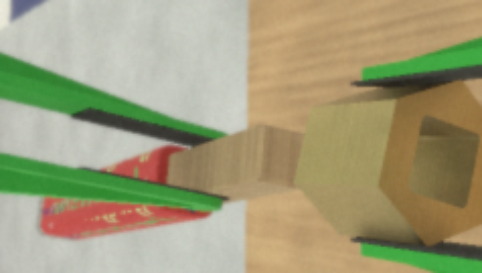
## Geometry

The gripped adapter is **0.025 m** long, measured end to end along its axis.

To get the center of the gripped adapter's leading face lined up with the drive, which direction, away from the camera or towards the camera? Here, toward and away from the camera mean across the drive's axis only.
Away
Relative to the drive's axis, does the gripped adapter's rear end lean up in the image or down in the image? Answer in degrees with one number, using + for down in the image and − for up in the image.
8
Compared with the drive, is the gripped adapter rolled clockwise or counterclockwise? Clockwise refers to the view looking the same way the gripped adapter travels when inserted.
Clockwise
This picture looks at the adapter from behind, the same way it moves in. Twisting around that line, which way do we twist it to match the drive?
Counterclockwise.
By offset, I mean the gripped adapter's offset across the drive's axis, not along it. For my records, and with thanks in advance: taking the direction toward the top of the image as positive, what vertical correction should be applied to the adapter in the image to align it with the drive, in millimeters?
+4.5 mm
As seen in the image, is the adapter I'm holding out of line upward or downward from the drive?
downward
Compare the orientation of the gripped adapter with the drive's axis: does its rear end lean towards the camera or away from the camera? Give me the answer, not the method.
Towards
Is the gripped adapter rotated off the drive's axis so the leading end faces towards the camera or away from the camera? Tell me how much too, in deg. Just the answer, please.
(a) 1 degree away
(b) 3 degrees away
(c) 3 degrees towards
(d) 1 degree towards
b
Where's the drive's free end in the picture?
(283, 156)
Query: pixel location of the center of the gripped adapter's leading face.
(354, 161)
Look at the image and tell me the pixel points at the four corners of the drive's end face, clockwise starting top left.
(264, 127), (306, 136), (302, 184), (260, 176)
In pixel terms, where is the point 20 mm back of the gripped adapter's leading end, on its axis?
(424, 162)
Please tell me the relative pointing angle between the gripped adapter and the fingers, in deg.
0 degrees
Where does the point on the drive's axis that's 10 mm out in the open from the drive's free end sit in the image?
(309, 149)
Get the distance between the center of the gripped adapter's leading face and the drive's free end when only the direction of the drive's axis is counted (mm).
24.8 mm
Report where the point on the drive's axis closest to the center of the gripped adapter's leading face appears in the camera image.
(353, 138)
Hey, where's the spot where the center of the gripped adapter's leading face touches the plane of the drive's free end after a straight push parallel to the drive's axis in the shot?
(284, 177)
